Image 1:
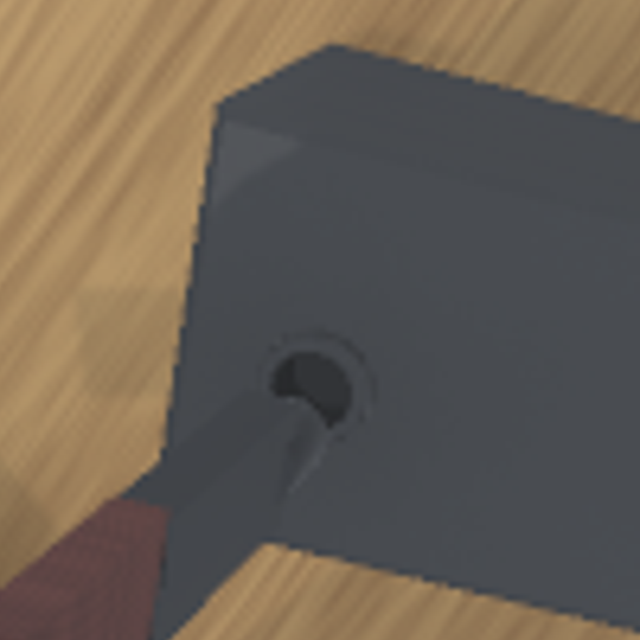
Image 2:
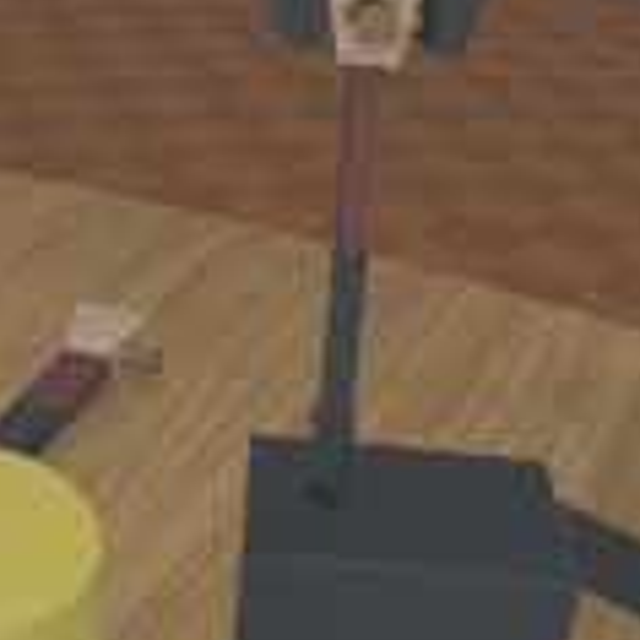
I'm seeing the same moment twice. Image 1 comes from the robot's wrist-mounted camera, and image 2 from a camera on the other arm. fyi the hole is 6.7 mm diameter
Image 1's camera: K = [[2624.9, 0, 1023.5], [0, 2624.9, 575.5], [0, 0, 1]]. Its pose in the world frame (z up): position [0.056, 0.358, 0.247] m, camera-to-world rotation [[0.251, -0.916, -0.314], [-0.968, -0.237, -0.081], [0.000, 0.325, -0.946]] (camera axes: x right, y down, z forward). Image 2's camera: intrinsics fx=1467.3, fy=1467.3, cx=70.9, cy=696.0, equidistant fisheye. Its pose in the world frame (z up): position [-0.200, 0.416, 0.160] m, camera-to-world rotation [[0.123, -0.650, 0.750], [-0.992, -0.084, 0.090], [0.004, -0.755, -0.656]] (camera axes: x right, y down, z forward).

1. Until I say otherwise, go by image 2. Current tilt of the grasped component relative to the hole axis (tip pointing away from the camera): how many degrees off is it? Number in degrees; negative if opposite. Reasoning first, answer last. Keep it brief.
If it were straight, the grasped component would be seen about 58° from end-on
It's seen about 59° from end-on
Its back end leans 59 - 58 = 1° further from the camera, so its tip points nearer to the camera
=> -1
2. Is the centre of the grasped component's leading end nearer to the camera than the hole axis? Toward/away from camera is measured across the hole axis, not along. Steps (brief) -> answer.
Image 2: tip at (328, 475), hole at (325, 494)
Image 1: tip at (289, 433), hole at (311, 391)
Let g be the gap along the axis, d the offset away from image 2's camera, and s the offset to the right in image 2
s ≈ 0.1 mm
In image 2 it looks 2.9 mm out along the axis: 0.84 g + 0.54 d = 2.9
In image 1 it looks 3.6 mm out along the axis: 0.36 g - 0.83 d - 0.42 s = 3.6
Solving: g = 4.9 mm, d = -2.3 mm
=> yes
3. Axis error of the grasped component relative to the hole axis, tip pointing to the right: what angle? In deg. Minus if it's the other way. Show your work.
Tip at (328, 475)
50 mm back along its center line: (358, 156)
If it were straight, that would be at (363, 158)
The difference has a component of 6.0 px to the left
At about 7.59 px/mm, that's 6.0 / 7.59 = 0.8 mm
Its back end leans asin(0.8 / 50) = 1° that way, so its tip points to the right
=> +1
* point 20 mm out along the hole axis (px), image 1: (242, 460)
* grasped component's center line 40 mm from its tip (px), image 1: (119, 592)
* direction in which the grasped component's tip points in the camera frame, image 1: [0.01, -0.31, 0.95]
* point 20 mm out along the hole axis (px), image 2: (339, 378)
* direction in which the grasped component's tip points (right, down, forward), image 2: [0.01, 0.76, 0.65]
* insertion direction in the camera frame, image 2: [0.00, 0.76, 0.66]
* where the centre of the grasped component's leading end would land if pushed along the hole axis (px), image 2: (325, 502)
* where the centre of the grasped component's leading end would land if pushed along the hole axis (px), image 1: (305, 417)
